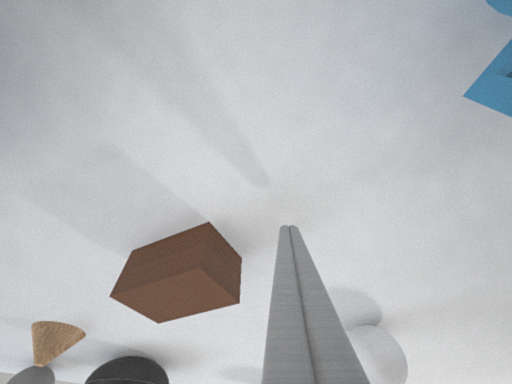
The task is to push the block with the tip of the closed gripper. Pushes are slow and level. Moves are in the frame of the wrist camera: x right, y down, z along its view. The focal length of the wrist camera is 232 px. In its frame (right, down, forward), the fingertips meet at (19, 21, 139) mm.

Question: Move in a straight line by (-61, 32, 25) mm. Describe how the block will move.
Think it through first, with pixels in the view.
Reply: The push goes from (288, 227) to (196, 267).
In the view, it goes mostly left.
The center of mass is at (182, 275). Projected to the push's height, it's at (183, 270).
The push's line passes through the center of mass.
Pushing left, through the center of mass, slides it with almost no turn.
Answer: It slides along with almost no turn.

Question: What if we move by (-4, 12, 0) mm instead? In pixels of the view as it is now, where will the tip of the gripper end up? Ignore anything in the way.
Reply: (280, 247)

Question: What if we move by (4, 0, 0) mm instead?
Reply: (295, 227)
